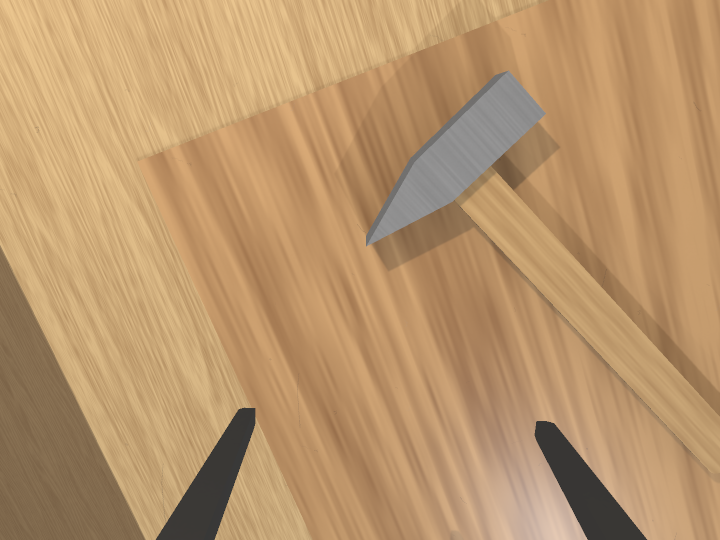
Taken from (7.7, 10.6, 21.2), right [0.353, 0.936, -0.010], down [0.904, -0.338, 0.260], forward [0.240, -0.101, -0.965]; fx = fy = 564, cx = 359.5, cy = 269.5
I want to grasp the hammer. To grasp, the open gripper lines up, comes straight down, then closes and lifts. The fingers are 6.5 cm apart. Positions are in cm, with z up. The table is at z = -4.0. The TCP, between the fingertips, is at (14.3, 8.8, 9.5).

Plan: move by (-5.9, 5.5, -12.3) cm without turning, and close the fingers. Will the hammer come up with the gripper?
No.

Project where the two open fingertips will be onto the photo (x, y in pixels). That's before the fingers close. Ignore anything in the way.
(379, 96) and (538, 104)
